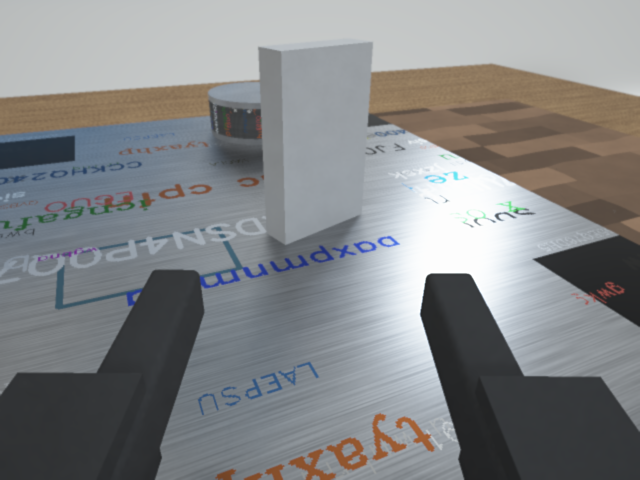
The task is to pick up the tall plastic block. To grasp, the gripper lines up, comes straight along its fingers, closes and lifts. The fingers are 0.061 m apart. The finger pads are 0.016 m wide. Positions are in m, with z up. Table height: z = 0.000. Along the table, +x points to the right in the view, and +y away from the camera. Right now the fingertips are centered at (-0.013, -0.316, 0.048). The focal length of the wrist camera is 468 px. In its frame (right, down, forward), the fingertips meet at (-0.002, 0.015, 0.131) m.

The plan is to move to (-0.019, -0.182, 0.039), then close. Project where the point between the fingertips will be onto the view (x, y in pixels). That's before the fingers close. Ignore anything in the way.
(305, 158)

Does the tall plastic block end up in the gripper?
Yes
